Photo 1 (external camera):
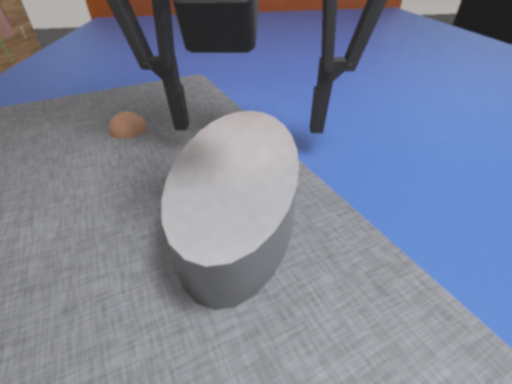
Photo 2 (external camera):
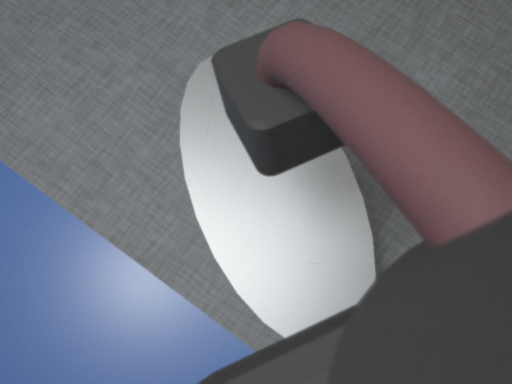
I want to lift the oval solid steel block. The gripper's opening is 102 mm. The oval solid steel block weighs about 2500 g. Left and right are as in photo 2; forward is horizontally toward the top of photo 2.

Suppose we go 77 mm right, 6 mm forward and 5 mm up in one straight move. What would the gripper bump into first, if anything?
Nothing
